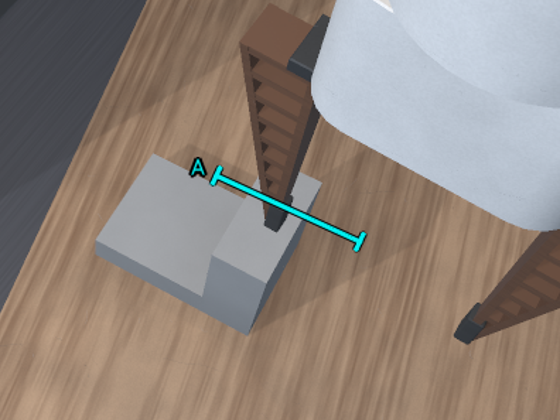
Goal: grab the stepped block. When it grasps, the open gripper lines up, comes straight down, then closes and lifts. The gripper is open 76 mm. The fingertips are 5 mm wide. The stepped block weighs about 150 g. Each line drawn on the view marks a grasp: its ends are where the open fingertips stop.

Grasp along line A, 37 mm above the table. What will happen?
It's held firmly, and lifts cleanly.
